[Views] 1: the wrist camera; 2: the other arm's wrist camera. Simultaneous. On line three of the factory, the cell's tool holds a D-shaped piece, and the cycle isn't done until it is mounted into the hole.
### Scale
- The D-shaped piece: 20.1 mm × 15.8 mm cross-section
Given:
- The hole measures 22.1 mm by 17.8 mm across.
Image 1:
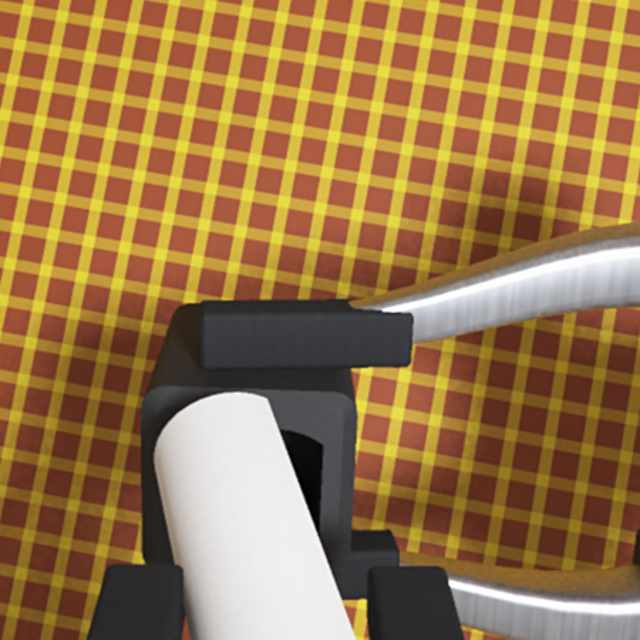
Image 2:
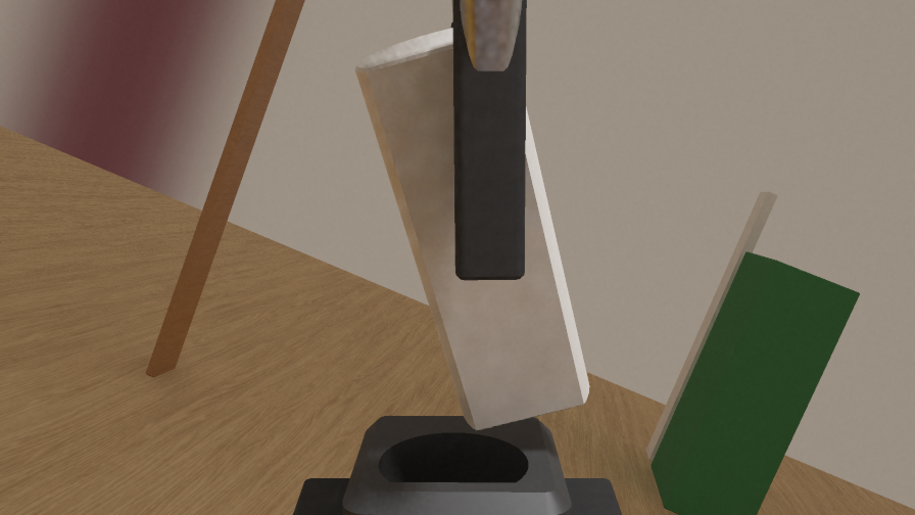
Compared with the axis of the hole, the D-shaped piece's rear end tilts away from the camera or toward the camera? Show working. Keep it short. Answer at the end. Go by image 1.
Leading end at (224, 448)
30 mm back along its center line: (273, 613)
If it were straight, that would be at (208, 562)
The difference has a component of 54.6 px away from the camera
At about 7.62 px/mm, that's 54.6 / 7.62 = 7.2 mm
Its rear end leans asin(7.2 / 30) = 14° that way, so its leading end points toward the camera
Answer: Away
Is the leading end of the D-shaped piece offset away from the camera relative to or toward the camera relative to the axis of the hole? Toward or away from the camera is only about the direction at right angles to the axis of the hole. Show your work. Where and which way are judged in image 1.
Image 1: leading end at (224, 448), hole at (276, 497)
Image 2: leading end at (525, 397), hole at (453, 461)
Let g be the gap along the axis, d the offset away from image 1's camera, and s the offset to the right in image 1
s ≈ -8.0 mm
In image 1 it looks -6.4 mm out along the axis: 0.47 g + 0.88 d + 0.05 s = -6.4
In image 2 it looks 9.6 mm out along the axis: 0.91 g + 0.03 d - 0.41 s = 9.6
Solving: g = 7.3 mm, d = -10.7 mm
Answer: Toward
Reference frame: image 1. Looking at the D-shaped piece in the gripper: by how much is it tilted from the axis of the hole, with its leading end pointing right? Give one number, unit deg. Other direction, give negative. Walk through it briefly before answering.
Leading end at (224, 448)
30 mm back along its center line: (273, 613)
If it were straight, that would be at (208, 562)
The difference has a component of 69.0 px right
At about 8.68 px/mm, that's 69.0 / 8.68 = 7.9 mm
Its rear end leans asin(7.9 / 30) = 15° that way, so its leading end points left
Answer: -15
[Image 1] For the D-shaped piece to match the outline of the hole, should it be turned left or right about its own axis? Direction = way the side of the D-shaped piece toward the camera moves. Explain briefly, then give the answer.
Across its leading end, its midline runs from (172, 455) to (276, 442)
Matched to the hole, that would run from (172, 454) to (276, 443)
So it's rolled about 2° left
Answer: Right
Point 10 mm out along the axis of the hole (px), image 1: (275, 530)
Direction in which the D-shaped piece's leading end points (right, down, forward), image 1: [-0.22, -0.51, 0.83]
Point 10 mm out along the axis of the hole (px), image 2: (453, 397)
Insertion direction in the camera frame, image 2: [0.00, 0.99, 0.16]
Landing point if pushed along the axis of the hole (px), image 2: (524, 442)
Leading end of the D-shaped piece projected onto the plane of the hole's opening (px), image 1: (227, 427)
